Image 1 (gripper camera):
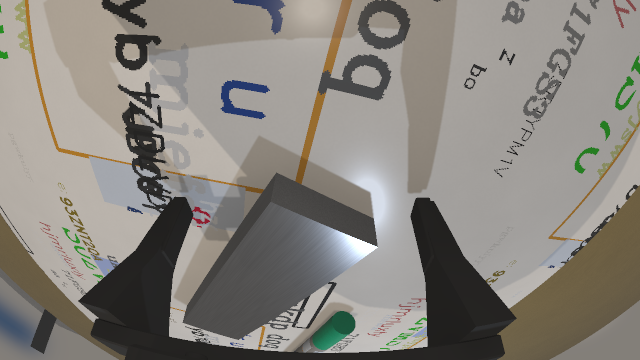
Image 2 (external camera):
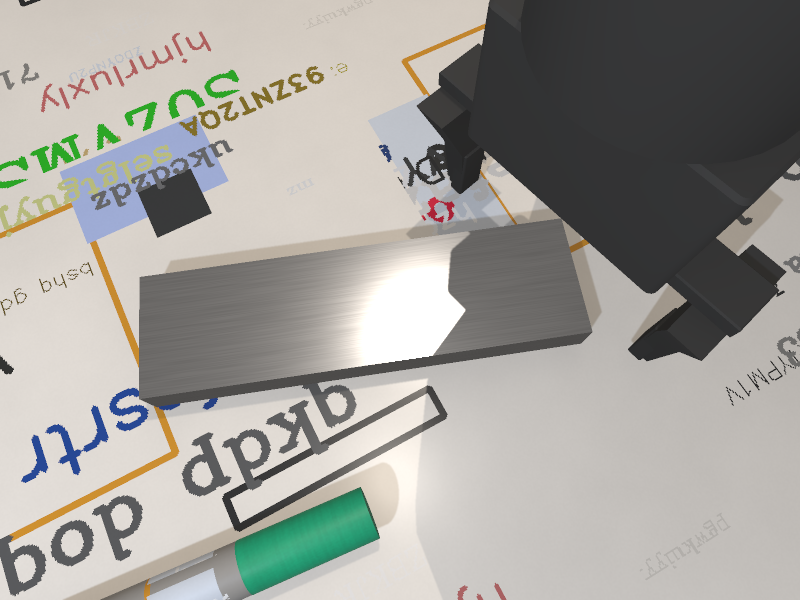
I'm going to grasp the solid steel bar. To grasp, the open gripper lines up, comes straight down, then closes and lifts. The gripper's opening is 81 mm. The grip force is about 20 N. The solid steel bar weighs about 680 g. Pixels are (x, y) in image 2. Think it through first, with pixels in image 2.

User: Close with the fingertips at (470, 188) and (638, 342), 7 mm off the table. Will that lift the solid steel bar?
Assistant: Way in: clear.
The fingers overlap it by 7 mm from their tips.
They meet a corner or a slope.
That's too steep for friction to hold.
Answer: No.
